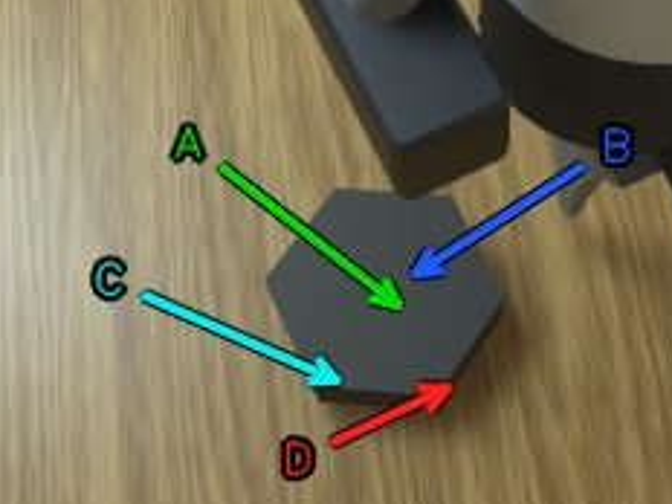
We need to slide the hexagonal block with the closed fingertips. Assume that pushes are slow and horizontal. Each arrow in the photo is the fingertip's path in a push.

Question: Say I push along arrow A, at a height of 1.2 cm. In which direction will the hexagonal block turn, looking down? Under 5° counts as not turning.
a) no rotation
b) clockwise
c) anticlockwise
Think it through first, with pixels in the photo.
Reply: The push goes from (222, 167) to (397, 304).
In the photo, it goes mostly right.
The center of mass is at (385, 298).
The push's line passes through the center of mass.
Pushing right, through the center of mass, slides it with almost no turn.
Answer: a
